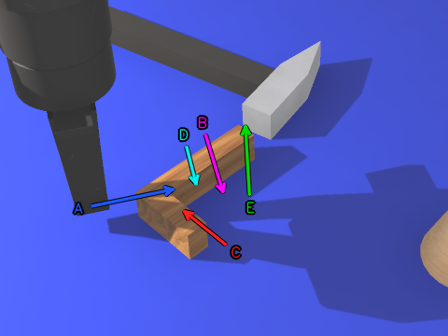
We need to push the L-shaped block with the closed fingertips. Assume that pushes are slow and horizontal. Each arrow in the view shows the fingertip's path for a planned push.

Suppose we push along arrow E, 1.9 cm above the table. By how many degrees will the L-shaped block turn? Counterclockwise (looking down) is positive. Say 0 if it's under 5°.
18
